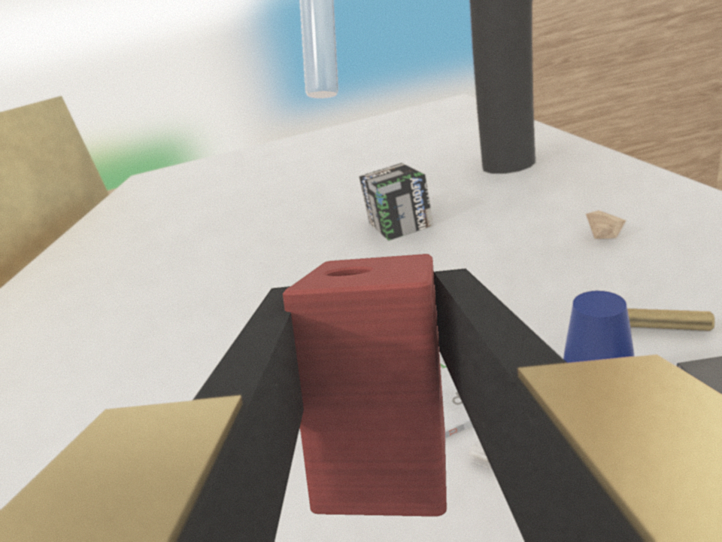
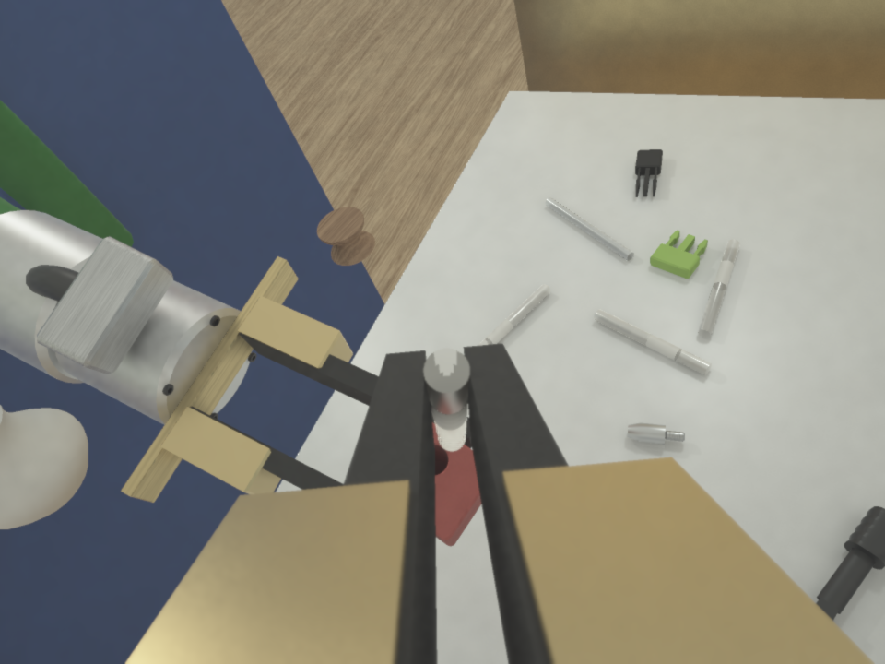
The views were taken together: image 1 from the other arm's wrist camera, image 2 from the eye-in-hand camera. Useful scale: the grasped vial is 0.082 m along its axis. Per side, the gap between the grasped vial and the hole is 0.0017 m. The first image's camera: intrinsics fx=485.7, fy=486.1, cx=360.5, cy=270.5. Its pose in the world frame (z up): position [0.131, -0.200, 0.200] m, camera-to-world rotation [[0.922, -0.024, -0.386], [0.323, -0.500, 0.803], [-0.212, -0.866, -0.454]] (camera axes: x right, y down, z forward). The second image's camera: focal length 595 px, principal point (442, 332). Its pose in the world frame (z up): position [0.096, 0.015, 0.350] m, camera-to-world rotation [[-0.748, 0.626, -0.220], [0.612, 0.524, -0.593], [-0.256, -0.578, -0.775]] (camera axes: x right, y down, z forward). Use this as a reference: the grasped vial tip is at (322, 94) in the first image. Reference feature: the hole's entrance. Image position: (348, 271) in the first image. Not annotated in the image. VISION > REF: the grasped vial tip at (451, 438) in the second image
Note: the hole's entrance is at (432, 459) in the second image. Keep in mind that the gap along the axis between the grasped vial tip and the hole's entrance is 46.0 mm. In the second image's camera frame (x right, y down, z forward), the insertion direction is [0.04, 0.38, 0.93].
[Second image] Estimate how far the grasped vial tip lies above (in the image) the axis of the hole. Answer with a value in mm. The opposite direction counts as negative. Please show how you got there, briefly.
Tip at (451, 438), hole at (432, 459)
Gap along the axis ≈ 46.0 mm
Pushed straight in, it lands at (455, 463)
Its miss has a component of 3.9 px toward the bottom of the picture
Scale that way ≈ 2.6 px/mm
Offset = 3.9 / 2.6 = 1.5 mm
Answer: -1.5
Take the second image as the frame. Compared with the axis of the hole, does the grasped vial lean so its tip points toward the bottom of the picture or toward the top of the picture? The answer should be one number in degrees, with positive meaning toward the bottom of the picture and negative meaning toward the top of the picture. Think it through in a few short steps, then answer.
Tip at (451, 438)
50 mm back along its center line: (449, 405)
If it were straight, that would be at (445, 393)
The difference has a component of 12.4 px toward the bottom of the picture
At about 4.1 px/mm, that's 12.4 / 4.1 = 3.0 mm
Its tail end leans asin(3.0 / 50) = 3° that way, so its tip points toward the top of the picture
Answer: -3
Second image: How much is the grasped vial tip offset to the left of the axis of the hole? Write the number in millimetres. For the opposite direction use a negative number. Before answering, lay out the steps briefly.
Tip at (451, 438), hole at (432, 459)
Gap along the axis ≈ 46.0 mm
Pushed straight in, it lands at (455, 463)
Its miss has a component of 22.5 px to the right
Scale that way ≈ 2.58 px/mm
Offset = 22.5 / 2.58 = 8.7 mm
Answer: -8.7
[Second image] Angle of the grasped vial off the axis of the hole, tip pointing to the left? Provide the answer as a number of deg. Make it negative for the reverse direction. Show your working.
Tip at (451, 438)
50 mm back along its center line: (449, 405)
If it were straight, that would be at (445, 393)
The difference has a component of 3.6 px to the right
At about 4.23 px/mm, that's 3.6 / 4.23 = 0.9 mm
Its tail end leans asin(0.9 / 50) = 1° that way, so its tip points to the left
Answer: 1
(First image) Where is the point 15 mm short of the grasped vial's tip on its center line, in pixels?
(318, 34)
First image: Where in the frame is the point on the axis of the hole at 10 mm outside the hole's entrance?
(344, 233)
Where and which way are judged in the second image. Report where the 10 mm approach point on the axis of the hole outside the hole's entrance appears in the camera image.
(431, 454)
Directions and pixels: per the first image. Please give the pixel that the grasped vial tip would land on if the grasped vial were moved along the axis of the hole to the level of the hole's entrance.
(340, 266)
